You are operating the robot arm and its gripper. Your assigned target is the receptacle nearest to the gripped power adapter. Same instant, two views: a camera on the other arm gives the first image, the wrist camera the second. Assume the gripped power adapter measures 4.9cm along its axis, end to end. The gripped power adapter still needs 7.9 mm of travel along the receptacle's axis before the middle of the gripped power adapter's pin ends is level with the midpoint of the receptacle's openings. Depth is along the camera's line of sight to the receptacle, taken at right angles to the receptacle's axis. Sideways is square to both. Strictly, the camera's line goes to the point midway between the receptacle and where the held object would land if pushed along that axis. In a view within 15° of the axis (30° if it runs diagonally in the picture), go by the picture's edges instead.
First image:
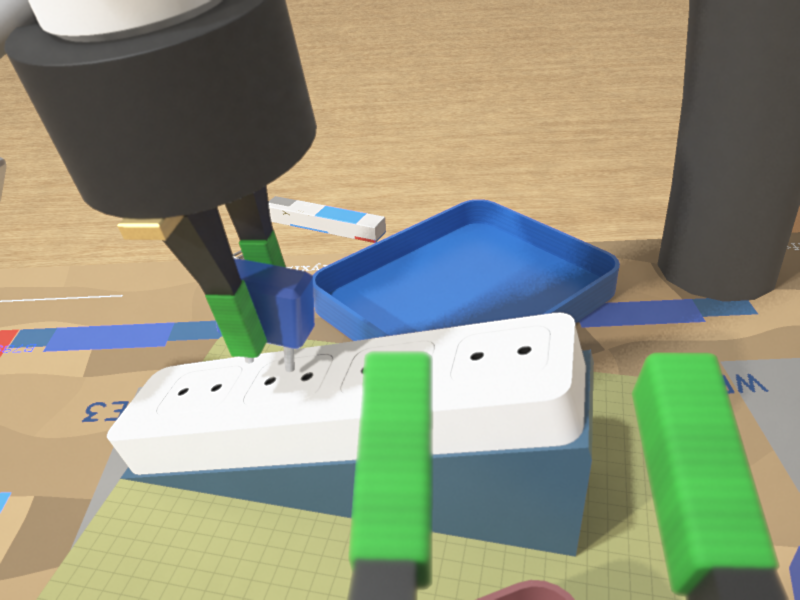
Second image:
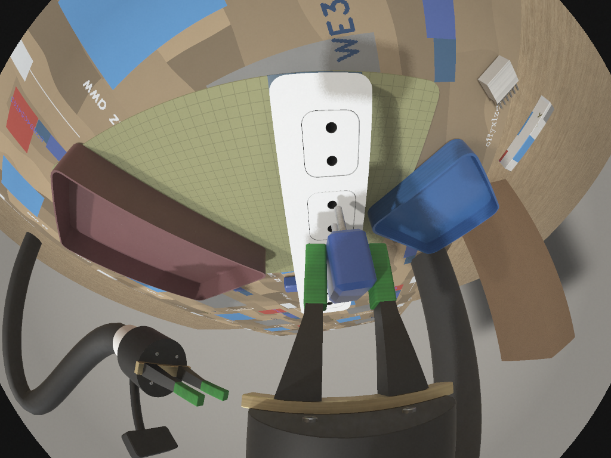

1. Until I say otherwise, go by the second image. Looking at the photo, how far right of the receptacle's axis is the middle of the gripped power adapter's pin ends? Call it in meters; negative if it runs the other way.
0.0024
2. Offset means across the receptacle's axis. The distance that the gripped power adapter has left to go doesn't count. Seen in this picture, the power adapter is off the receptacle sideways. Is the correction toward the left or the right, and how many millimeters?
Toward the left, 2.4 mm
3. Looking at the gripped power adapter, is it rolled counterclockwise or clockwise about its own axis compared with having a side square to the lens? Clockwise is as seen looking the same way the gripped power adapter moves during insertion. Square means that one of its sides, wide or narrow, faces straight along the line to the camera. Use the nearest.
Clockwise
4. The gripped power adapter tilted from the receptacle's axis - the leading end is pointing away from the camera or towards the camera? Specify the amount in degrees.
Towards, 21°
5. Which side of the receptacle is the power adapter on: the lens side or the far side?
the lens side
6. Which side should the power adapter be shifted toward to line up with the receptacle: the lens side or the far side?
the far side
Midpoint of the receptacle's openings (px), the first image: [288, 378]
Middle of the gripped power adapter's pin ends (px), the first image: [269, 365]
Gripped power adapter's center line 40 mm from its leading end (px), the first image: [263, 290]
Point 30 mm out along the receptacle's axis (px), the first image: [259, 324]
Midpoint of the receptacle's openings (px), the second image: [332, 217]
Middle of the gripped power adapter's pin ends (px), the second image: [335, 216]
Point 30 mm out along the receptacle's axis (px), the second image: [341, 249]
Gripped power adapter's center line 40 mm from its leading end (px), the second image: [348, 280]
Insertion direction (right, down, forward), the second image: [-0.07, -0.62, 0.78]
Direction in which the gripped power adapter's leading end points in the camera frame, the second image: [-0.10, -0.86, 0.49]
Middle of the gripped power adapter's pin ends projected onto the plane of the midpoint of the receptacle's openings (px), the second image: [333, 209]
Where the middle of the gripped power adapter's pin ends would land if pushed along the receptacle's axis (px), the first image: [277, 379]
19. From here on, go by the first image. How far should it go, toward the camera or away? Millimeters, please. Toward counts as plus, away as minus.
+4.5 mm
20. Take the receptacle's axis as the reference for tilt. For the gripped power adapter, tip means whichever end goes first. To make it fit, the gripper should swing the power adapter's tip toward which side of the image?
Right
